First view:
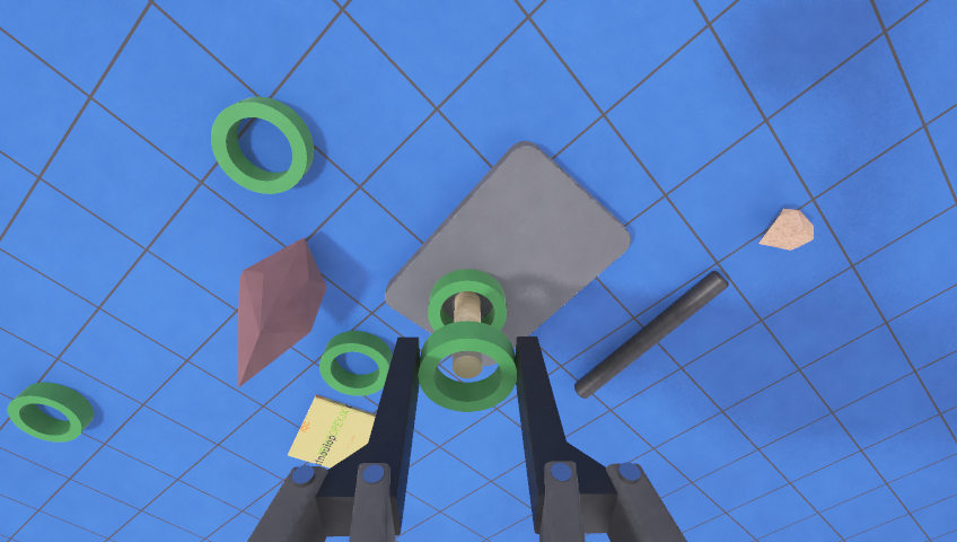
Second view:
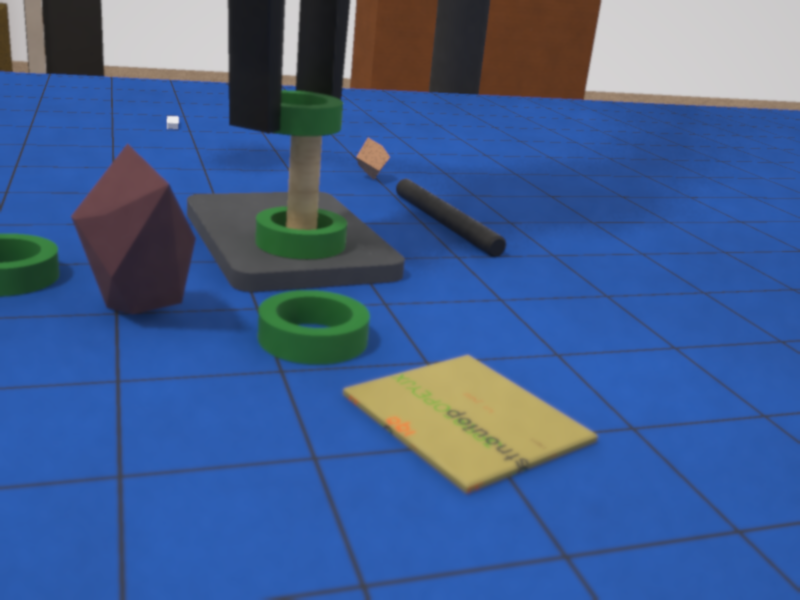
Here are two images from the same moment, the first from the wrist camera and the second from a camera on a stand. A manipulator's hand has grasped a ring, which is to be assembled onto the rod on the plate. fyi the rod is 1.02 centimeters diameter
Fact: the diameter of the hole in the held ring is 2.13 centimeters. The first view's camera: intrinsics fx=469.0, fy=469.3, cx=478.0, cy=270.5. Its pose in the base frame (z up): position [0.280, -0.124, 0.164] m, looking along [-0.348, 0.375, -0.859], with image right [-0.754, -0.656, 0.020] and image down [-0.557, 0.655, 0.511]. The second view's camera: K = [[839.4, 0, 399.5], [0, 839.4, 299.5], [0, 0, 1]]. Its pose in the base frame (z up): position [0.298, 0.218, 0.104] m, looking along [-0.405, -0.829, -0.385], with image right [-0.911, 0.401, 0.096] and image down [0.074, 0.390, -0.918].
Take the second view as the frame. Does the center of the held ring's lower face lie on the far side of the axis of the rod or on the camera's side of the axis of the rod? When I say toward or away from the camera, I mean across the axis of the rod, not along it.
Far side

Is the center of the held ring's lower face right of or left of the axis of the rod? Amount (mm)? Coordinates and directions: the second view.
Left, 4 mm

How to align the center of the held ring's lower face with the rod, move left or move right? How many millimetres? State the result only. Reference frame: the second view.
Right, 4 mm
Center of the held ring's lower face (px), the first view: (467, 358)
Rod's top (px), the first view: (467, 367)
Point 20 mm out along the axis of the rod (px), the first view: (467, 413)
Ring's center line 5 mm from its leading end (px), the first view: (467, 368)
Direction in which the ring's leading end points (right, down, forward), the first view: [-0.02, -0.51, 0.86]
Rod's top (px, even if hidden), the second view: (306, 131)
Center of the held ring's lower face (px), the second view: (294, 125)
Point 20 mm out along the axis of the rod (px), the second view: (310, 68)
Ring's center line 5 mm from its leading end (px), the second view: (295, 110)
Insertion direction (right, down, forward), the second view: [-0.10, 0.92, 0.39]
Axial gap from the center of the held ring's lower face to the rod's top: 1 mm
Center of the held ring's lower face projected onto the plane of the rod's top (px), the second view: (294, 128)
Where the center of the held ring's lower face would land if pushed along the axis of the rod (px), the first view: (467, 356)
